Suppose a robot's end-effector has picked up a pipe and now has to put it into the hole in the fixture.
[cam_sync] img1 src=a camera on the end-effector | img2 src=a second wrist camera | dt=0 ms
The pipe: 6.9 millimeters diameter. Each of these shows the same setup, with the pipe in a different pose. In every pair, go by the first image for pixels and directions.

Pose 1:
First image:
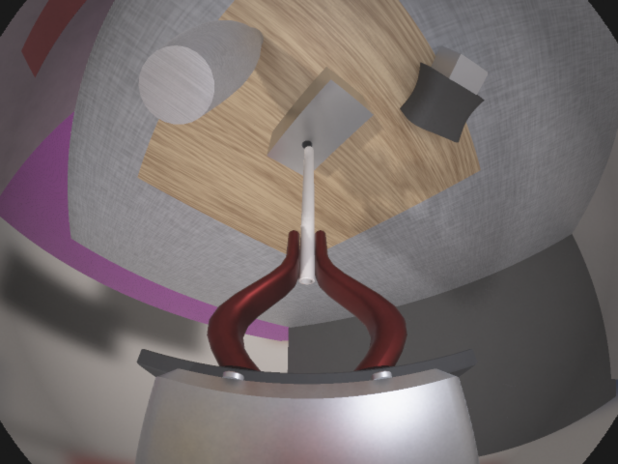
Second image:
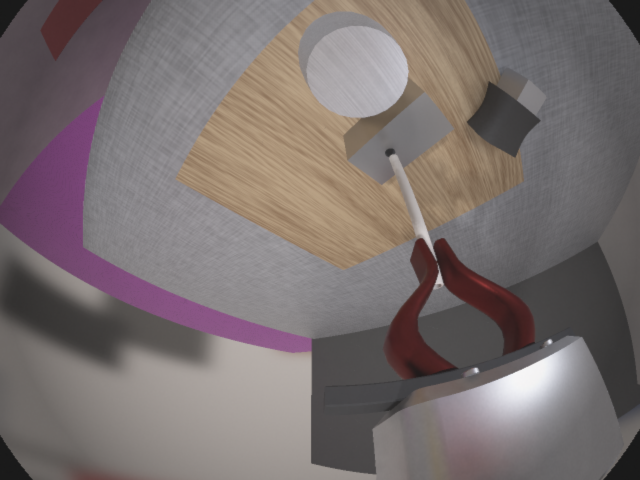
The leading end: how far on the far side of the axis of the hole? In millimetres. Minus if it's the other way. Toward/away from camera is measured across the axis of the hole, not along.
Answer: 0.7
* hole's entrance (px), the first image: (307, 145)
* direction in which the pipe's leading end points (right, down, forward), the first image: [0.02, -0.78, 0.62]
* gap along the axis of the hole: 6.2 mm

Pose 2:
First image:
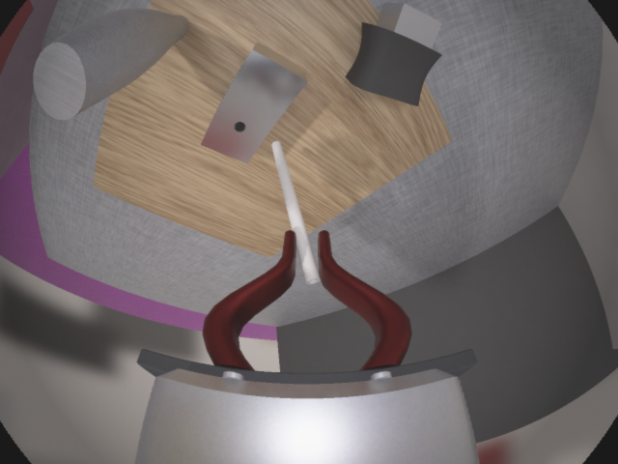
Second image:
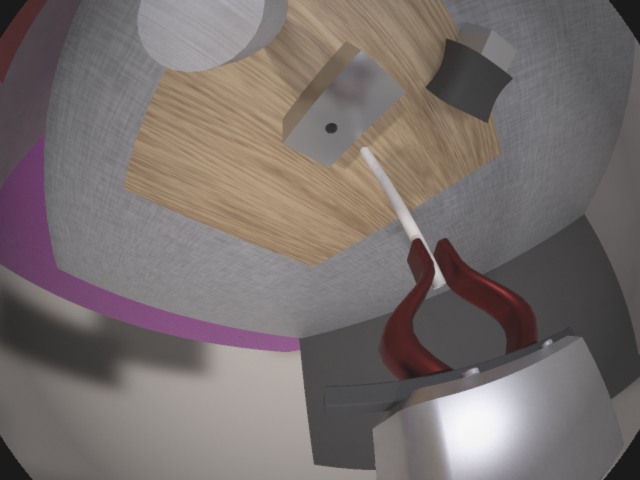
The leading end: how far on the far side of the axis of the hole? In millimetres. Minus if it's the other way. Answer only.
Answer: 11.9
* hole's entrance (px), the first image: (239, 126)
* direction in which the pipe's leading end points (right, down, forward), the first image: [-0.24, -0.81, 0.54]
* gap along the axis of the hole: 2.2 mm

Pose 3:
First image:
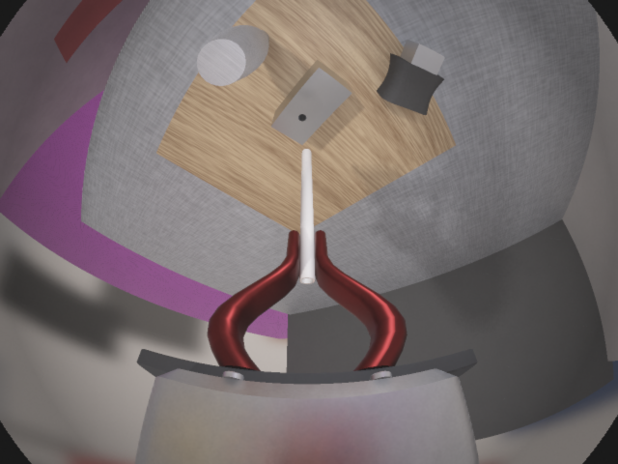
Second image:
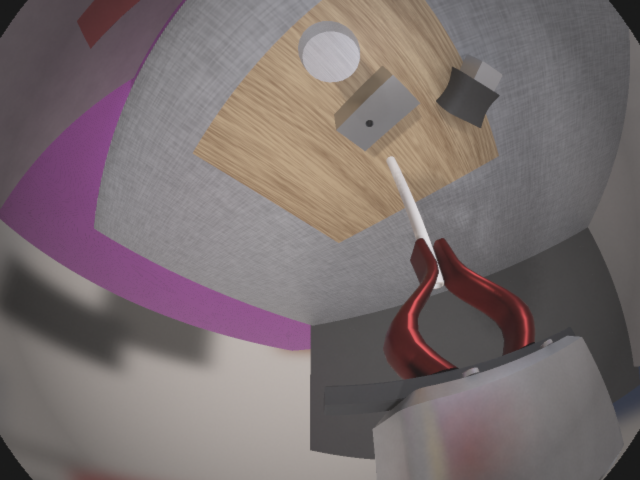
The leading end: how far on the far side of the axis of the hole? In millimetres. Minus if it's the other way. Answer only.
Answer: -3.4
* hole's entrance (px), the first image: (302, 117)
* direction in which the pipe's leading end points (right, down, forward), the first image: [0.00, -0.77, 0.64]
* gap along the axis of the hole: 67.4 mm
